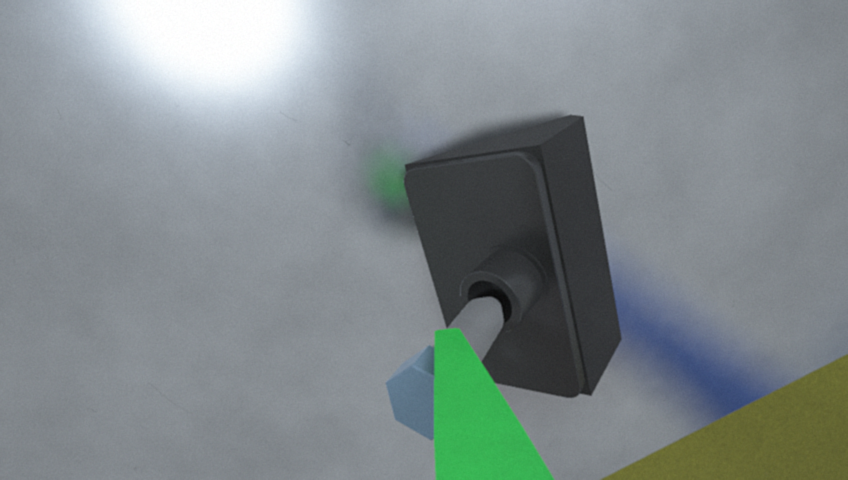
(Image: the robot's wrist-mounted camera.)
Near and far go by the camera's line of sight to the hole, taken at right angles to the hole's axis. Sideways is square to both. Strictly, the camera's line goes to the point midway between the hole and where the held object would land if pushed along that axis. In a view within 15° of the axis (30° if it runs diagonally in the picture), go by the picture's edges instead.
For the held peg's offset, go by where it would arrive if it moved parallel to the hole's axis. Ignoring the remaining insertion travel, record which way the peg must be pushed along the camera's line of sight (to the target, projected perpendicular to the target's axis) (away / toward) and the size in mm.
Away, 1 mm
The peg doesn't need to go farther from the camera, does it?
Yes, it does.
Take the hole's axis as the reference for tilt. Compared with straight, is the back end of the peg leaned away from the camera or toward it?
Toward the camera
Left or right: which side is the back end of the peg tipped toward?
Right
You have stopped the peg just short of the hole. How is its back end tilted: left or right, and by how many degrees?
Right, 3.9°
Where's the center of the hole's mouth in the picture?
[489, 302]
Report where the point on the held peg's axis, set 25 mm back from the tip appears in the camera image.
[467, 339]
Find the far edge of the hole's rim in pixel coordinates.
[477, 315]
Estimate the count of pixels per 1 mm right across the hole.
2.8
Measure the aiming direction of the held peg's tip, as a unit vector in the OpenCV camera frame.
[0.41, -0.28, 0.87]
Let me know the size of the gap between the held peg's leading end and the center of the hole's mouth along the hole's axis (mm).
3
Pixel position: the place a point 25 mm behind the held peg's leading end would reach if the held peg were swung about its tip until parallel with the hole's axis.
[453, 346]
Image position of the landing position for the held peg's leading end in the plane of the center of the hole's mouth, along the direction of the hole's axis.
[493, 303]
